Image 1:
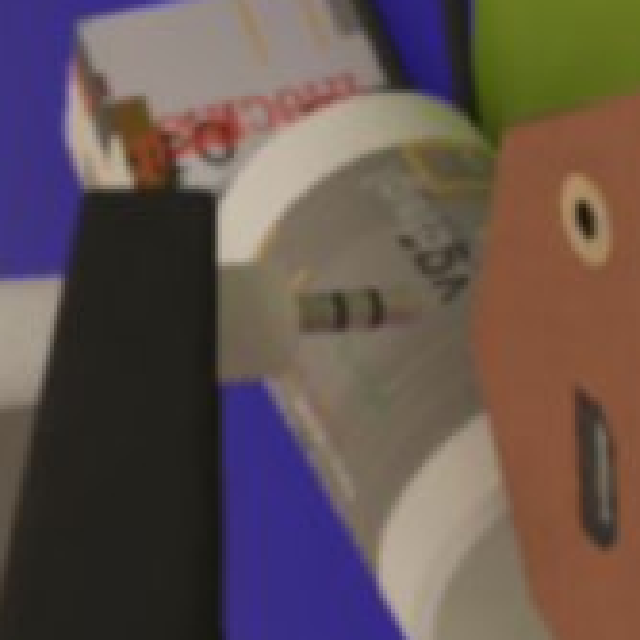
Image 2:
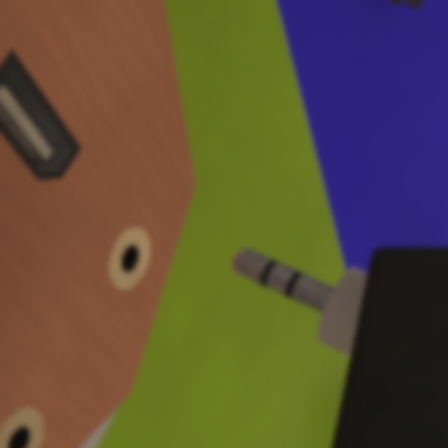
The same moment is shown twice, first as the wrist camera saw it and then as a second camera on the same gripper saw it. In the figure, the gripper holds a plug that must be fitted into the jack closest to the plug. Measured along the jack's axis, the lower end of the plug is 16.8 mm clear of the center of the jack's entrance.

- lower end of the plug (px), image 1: [413, 304]
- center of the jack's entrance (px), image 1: [586, 220]
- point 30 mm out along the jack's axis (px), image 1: [278, 302]
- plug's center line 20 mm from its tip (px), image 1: [209, 324]
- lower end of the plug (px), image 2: [236, 258]
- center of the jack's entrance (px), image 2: [129, 258]
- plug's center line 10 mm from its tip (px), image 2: [308, 291]
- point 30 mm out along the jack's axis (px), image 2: [335, 313]
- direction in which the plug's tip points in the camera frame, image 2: [-0.90, -0.41, 0.12]
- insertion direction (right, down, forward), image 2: [-0.93, -0.23, 0.27]
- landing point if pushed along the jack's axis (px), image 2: [122, 228]
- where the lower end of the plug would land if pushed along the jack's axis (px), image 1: [578, 259]
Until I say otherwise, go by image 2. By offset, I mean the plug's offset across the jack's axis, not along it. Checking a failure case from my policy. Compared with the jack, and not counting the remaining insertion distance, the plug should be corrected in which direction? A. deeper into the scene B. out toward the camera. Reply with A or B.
A
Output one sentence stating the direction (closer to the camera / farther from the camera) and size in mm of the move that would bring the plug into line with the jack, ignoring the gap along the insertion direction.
Move it 3.4 mm farther from the camera.
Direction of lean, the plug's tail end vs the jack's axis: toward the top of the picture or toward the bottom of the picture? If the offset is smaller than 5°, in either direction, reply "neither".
down
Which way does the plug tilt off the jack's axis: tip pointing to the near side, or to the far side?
near side
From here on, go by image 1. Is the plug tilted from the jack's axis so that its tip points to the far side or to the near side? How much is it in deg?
far side, 10°
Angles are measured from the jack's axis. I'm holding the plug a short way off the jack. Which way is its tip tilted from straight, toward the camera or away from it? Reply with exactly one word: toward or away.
away
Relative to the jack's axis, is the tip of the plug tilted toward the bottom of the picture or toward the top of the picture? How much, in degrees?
down, 9°
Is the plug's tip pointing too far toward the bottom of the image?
Yes
